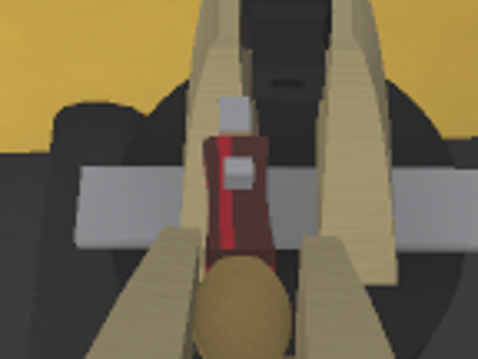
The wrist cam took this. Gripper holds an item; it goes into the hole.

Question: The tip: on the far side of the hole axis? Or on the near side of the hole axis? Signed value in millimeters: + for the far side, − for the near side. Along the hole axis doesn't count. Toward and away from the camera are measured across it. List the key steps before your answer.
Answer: Tip at [233, 98], hole at [288, 83]
Gap along the axis ≈ 3.8 mm
Pushed straight in, it lands at [234, 77]
Its miss has a component of 6.1 px to the near side
Scale that way ≈ 5.38 px/mm
Offset = 6.1 / 5.38 = 1.1 mm
Answer: -1.1
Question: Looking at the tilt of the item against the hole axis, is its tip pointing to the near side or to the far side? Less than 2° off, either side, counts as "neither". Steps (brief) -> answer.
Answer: If it were straight, the item would be seen about 45° from end-on
It's seen about 52° from end-on
Its tail end leans 52 - 45 = 7° to the far side, so its tip points to the near side
Answer: near side
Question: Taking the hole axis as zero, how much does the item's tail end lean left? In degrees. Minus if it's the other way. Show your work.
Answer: Tip at [233, 98]
30 mm back along its center line: [241, 316]
If it were straight, that would be at [228, 299]
The difference has a component of 12.6 px right
At about 9.15 px/mm, that's 12.6 / 9.15 = 1.4 mm
Its tail end leans asin(1.4 / 30) = 3° that way, so its tip points left
Answer: -3
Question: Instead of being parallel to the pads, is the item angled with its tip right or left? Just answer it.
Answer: left
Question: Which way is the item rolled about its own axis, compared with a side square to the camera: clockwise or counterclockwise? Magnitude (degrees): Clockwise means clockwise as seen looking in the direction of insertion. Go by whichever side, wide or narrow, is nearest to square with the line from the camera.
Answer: Unclear from this view: somewhere between 14° clockwise and 21° counterclockwise. A closer look or another angle would help.
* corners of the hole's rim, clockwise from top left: [271, 79], [305, 80], [305, 87], [270, 86]
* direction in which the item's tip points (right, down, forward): [-0.05, -0.68, 0.73]
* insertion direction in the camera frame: [0.00, -0.59, 0.81]
